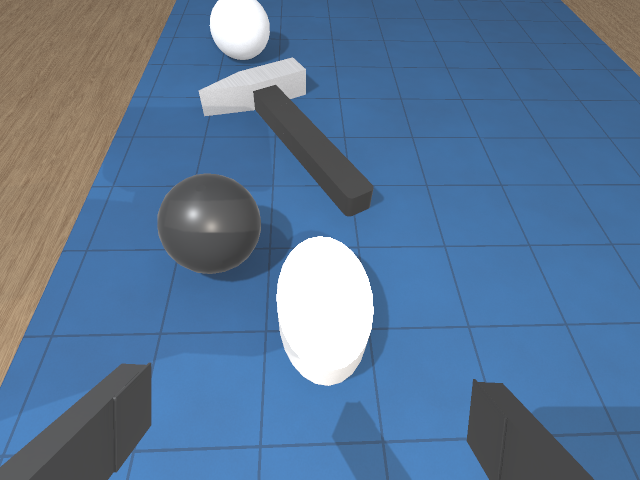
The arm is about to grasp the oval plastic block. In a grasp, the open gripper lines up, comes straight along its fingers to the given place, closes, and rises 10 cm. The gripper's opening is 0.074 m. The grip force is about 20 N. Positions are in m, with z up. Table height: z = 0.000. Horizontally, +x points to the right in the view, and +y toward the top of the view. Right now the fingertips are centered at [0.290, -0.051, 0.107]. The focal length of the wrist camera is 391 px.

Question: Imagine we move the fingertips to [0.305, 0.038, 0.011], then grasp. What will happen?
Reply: It's held firmly, and lifts cleanly.

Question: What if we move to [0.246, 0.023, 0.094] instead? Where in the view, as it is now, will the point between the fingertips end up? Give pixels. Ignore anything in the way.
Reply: [195, 204]

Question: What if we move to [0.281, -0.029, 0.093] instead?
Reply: [281, 337]

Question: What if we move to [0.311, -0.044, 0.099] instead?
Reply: [392, 384]

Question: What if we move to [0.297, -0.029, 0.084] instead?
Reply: [333, 350]

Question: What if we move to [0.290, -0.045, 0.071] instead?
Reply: [309, 418]

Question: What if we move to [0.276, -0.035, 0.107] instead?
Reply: [257, 338]

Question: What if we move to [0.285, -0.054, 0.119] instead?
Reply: [289, 399]

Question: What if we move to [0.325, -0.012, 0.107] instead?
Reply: [430, 266]
